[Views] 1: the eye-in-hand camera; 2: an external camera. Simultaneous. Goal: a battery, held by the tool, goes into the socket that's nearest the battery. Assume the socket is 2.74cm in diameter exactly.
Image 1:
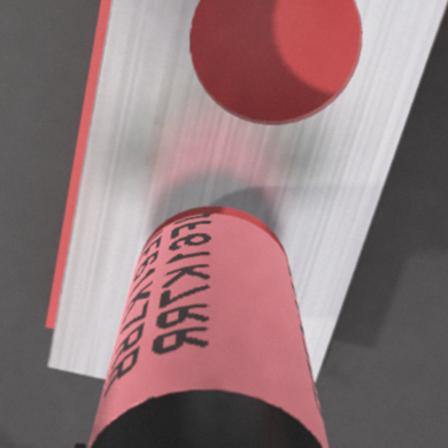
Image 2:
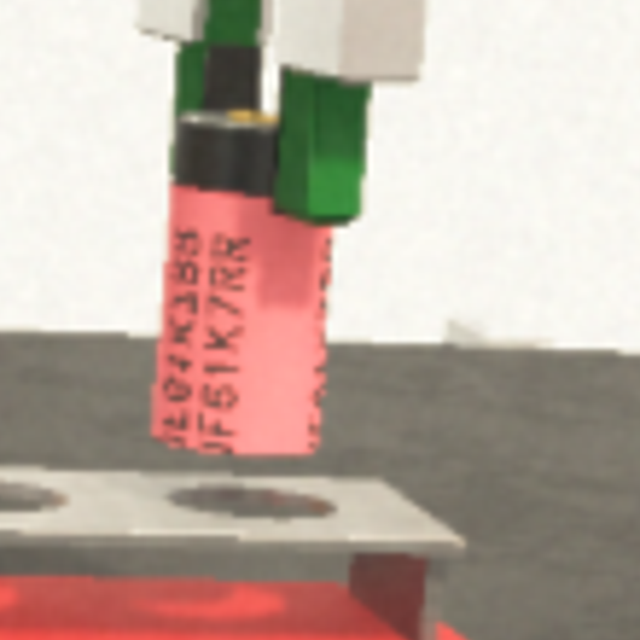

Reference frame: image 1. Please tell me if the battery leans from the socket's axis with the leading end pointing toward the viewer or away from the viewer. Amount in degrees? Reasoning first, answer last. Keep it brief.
If it were straight, the battery would be seen about 31° from end-on
It's seen about 31° from end-on
Its tail end leans 31 - 31 = 0°
Answer: 0°
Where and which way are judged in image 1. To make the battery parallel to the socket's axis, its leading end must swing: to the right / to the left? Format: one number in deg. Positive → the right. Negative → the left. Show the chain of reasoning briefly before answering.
Leading end at (212, 285)
30 mm back along its center line: (209, 421)
If it were straight, that would be at (207, 419)
The difference has a component of 2.4 px to the right
At about 8.54 px/mm, that's 2.4 / 8.54 = 0.3 mm
Its tail end leans asin(0.3 / 30) = 1° that way, so its leading end points to the left
Answer: +1
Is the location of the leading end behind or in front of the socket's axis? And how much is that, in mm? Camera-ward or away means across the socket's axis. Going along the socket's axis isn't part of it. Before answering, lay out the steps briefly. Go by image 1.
Image 1: leading end at (212, 285), socket at (213, 275)
Image 2: leading end at (234, 442), socket at (252, 502)
Let g be the gap along the axis, d the offset away from image 1's camera, and s the offset to the right in image 1
s ≈ -0.1 mm
In image 1 it looks 1.5 mm out along the axis: 0.5 g + 0.87 d = 1.5
In image 2 it looks 9.2 mm out along the axis: 0.98 g + 0.07 d + 0.16 s = 9.2
Solving: g = 9.7 mm, d = -3.8 mm
Answer: in front, 3.8 mm
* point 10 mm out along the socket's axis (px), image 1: (212, 306)
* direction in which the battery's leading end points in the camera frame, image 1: [0.03, -0.32, 0.95]
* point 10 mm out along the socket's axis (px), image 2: (256, 440)
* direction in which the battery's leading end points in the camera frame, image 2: [-0.08, 0.97, 0.22]
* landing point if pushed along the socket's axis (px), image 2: (230, 503)
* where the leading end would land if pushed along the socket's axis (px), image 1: (213, 256)
